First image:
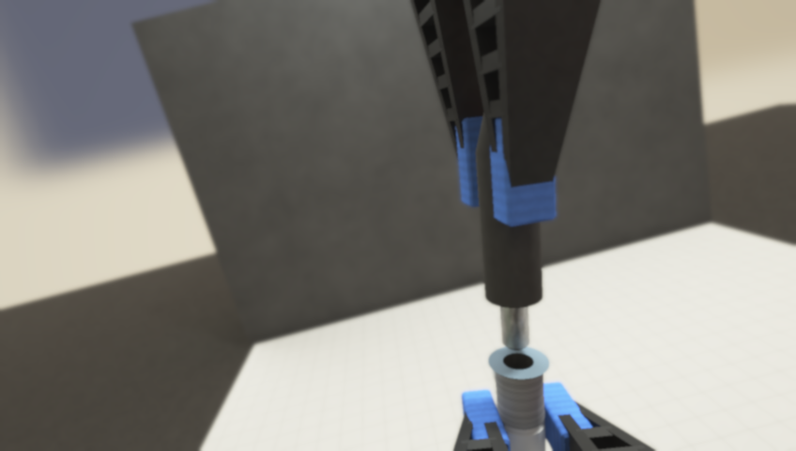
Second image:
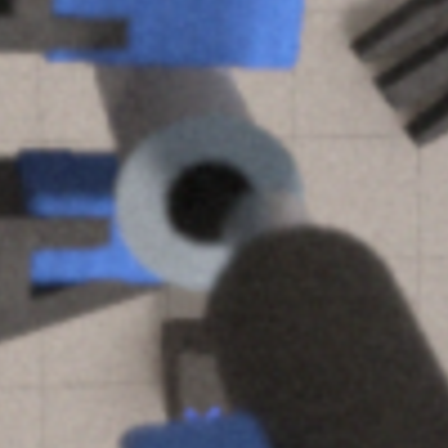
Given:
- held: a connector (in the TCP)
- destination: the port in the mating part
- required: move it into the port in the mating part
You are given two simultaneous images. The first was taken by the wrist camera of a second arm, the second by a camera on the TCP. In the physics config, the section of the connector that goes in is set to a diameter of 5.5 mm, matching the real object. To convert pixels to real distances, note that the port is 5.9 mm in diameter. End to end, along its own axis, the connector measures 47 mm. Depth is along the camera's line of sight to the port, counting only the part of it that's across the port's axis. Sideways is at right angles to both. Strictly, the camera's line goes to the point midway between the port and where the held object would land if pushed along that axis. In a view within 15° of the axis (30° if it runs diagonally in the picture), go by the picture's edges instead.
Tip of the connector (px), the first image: (515, 345)
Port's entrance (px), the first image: (518, 361)
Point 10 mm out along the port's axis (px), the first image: (515, 315)
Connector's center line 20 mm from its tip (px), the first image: (511, 252)
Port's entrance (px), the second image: (209, 203)
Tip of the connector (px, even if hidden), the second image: (265, 225)
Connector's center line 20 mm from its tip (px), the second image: (339, 402)
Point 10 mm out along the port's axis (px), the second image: (240, 281)
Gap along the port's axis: 1.7 mm
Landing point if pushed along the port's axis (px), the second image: (260, 213)
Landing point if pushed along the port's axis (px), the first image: (516, 352)
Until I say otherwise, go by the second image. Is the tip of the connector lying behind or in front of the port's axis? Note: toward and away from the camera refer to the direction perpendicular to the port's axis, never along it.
Behind
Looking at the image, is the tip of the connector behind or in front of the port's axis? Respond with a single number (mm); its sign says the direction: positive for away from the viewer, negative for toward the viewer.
1.8
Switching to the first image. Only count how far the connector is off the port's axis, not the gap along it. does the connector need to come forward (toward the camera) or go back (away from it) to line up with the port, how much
forward, 3.2 mm
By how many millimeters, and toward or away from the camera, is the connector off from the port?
3.2 mm away from the camera.
